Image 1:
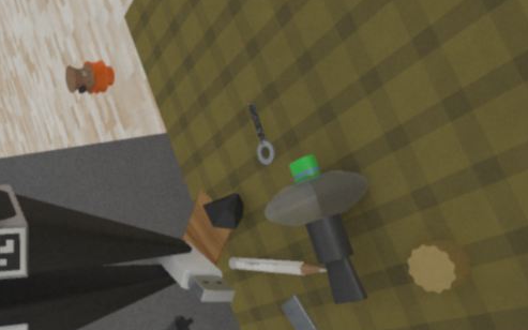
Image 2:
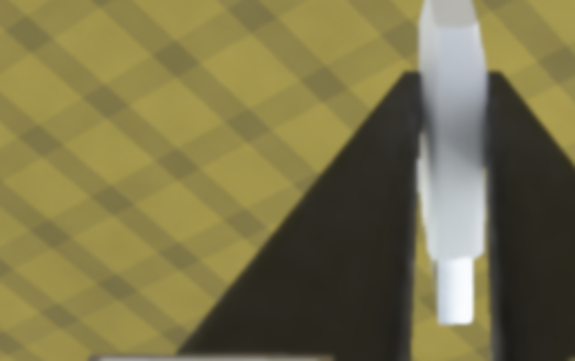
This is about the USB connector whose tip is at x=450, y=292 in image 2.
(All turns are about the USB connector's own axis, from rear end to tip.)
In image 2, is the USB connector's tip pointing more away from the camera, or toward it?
away

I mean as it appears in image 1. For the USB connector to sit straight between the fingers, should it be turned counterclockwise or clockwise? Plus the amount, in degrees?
counterclockwise, 6.8°

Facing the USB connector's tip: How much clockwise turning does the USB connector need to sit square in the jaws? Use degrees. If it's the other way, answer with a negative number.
-6.8

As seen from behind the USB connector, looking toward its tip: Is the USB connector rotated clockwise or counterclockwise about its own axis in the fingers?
counterclockwise

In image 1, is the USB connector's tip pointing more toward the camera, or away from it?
toward

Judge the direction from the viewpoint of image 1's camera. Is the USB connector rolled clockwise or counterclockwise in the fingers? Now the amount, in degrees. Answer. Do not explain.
clockwise, 6.8°
